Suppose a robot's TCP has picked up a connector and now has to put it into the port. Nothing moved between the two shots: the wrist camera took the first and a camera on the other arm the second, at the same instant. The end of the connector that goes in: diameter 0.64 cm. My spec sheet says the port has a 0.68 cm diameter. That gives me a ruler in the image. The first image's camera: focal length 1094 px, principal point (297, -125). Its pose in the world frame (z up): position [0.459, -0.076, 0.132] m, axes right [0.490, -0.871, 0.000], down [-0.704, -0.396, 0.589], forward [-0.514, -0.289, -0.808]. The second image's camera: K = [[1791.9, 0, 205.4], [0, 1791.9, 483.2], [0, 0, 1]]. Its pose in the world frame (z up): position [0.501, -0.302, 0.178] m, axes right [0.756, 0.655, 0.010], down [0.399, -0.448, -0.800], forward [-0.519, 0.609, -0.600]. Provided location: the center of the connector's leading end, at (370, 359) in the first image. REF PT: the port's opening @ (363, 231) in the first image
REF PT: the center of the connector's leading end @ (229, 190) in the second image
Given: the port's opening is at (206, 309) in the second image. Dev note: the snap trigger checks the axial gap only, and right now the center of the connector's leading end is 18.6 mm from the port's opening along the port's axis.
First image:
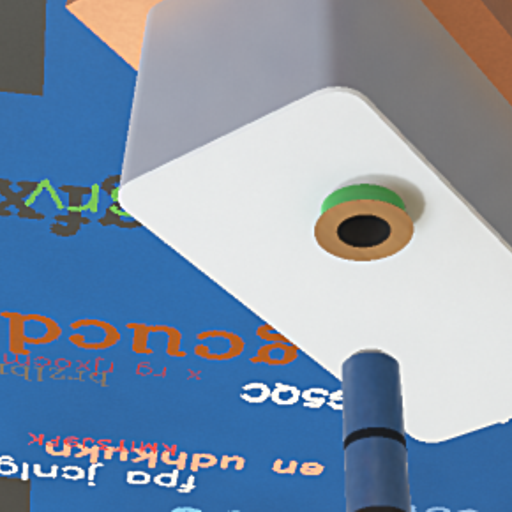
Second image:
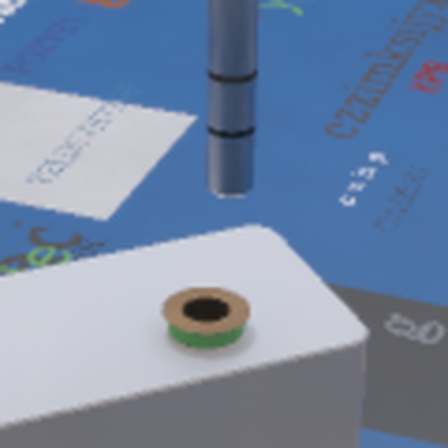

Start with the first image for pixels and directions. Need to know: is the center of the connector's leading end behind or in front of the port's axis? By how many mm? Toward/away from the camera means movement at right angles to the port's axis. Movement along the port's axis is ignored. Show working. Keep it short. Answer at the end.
The first image: tip at (370, 359), port at (363, 231)
The second image: tip at (229, 190), port at (206, 309)
Let g be the gap along the axis, d the offset away from the first image's camera, and s the offset to the right in the first image
s ≈ -0.1 mm
In the first image it looks 13.4 mm out along the axis: 0.81 g + 0.58 d = 13.4
In the second image it looks 2.9 mm across the axis (right is positive): -0.99 d - 0.12 s = 2.9
Solving: g = 18.6 mm, d = -2.9 mm
Answer: in front, 2.9 mm
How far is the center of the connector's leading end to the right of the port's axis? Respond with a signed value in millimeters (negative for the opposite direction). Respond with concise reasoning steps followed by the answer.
Tip at (370, 359), port at (363, 231)
Gap along the axis ≈ 18.6 mm
Pushed straight in, it lands at (361, 216)
Its miss has a component of 1.1 px to the left
Scale that way ≈ 8.09 px/mm
Offset = 1.1 / 8.09 = 0.1 mm
Answer: -0.1
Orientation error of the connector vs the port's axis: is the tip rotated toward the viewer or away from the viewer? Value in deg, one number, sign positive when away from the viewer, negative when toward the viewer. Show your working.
Tip at (370, 359)
10 mm back along its center line: (375, 452)
If it were straight, that would be at (375, 452)
The difference has a component of 0.0 px toward the viewer
At about 4.87 px/mm, that's 0.0 / 4.87 = 0.0 mm
Its rear end leans asin(0.0 / 10) = 0° that way
Answer: 0
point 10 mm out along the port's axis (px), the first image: (368, 303)
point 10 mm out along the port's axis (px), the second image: (206, 246)
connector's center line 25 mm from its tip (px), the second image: (233, 9)
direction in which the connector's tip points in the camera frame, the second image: [-0.01, 0.80, 0.60]
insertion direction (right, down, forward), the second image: [-0.01, 0.80, 0.60]
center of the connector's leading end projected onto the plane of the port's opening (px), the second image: (227, 311)
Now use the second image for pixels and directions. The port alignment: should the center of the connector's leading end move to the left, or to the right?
left
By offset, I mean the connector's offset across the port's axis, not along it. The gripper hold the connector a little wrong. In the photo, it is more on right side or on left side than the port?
Right side
